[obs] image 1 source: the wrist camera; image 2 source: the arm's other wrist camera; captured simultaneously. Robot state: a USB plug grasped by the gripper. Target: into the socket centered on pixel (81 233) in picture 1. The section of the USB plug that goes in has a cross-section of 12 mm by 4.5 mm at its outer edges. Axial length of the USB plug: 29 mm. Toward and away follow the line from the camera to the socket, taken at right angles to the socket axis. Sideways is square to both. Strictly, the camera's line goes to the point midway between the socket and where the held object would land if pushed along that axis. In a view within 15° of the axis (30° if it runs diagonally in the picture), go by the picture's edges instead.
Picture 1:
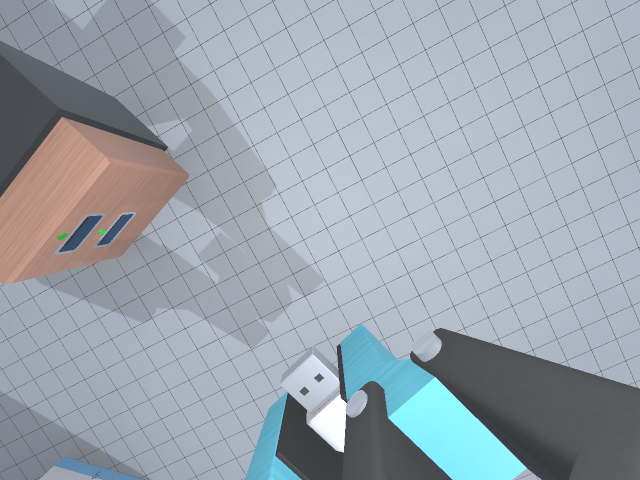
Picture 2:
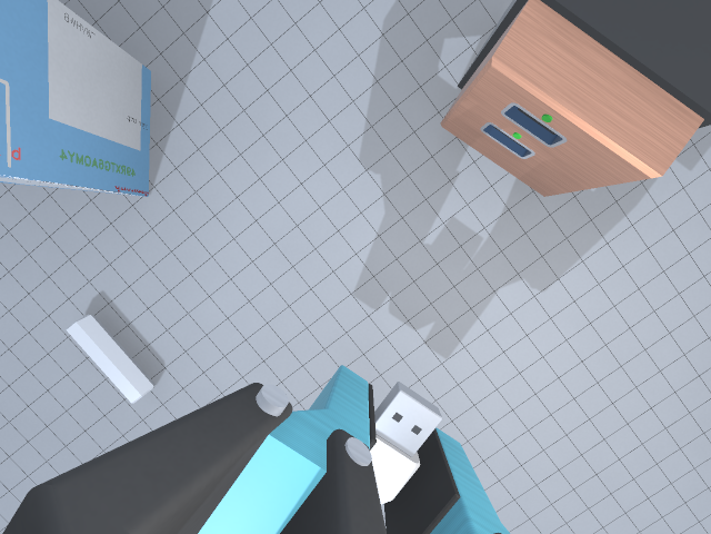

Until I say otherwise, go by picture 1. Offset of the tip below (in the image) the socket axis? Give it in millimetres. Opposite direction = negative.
-10.7

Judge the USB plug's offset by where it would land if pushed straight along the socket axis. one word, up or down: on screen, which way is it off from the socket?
up

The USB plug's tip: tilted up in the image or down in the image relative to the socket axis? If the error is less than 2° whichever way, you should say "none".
none

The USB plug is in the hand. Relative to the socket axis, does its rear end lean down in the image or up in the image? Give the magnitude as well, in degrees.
1° down

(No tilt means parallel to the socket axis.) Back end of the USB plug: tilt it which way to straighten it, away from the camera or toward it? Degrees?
Toward the camera, 2°

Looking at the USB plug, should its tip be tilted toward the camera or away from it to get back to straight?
away

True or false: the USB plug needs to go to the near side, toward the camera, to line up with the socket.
False

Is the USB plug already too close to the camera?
Yes
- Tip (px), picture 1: [296, 364]
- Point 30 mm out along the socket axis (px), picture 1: [169, 311]
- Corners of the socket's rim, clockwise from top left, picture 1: [87, 216], [103, 215], [75, 249], [57, 252]
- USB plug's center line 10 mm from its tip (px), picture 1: [323, 390]
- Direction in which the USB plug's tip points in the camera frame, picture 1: [-0.70, -0.70, -0.08]
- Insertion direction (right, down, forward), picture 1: [-0.73, -0.68, -0.06]
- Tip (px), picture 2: [420, 399]
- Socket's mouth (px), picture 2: [532, 126]
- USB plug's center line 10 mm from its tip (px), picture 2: [394, 431]
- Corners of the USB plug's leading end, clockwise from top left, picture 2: [398, 380], [438, 407], [443, 418], [400, 389]
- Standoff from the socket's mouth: 63.7 mm
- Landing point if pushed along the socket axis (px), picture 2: [589, 159]
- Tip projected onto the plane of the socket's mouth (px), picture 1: [107, 194]

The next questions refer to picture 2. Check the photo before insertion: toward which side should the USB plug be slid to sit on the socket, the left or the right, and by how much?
The left, 13.4 mm

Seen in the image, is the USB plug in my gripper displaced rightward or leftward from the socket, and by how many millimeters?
Rightward, 13.4 mm

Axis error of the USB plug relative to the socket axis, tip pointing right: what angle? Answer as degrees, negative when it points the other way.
2
